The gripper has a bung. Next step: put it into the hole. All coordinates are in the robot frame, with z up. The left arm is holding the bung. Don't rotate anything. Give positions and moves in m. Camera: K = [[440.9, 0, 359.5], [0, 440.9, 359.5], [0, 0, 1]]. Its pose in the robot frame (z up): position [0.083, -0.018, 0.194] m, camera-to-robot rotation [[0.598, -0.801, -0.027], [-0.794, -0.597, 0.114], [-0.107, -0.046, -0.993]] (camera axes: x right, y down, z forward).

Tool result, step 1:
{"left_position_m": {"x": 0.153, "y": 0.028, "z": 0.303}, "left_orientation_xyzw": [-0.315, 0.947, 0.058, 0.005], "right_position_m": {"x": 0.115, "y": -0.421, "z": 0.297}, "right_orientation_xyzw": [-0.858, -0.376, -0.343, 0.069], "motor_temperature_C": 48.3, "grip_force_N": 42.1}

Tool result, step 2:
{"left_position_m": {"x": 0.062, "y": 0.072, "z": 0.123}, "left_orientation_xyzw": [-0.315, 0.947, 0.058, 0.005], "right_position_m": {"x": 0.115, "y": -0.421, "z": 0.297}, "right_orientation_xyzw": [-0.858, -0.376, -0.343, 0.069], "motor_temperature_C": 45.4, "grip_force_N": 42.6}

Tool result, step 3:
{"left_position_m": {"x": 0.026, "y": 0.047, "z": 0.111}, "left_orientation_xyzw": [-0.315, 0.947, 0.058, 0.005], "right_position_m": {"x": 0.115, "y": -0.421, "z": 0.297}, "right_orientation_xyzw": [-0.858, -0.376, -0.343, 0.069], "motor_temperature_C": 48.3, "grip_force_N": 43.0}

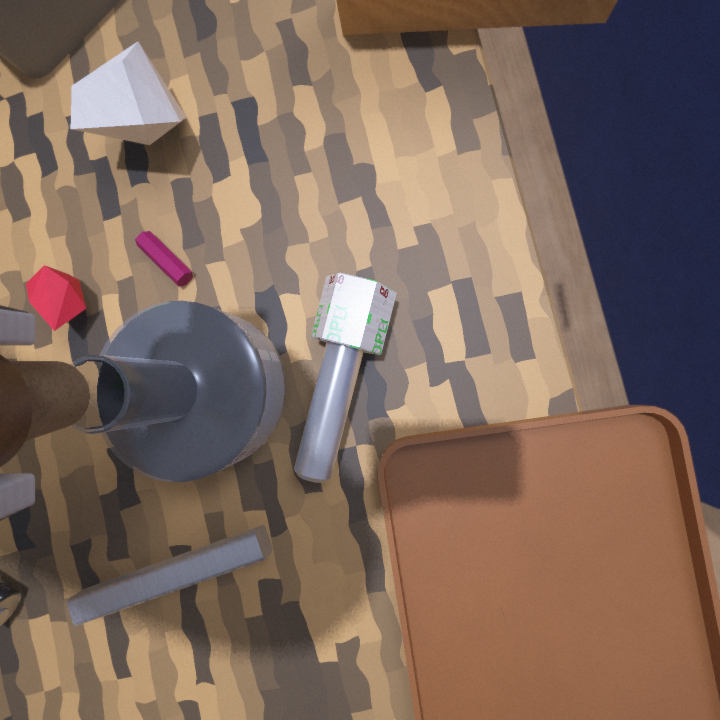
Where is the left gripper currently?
{"x": 0.026, "y": 0.047, "z": 0.111}

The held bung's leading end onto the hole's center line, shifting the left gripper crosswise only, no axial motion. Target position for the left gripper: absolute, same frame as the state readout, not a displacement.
{"x": 0.027, "y": 0.046, "z": 0.111}

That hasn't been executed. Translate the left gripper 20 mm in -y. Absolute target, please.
{"x": 0.026, "y": 0.027, "z": 0.111}
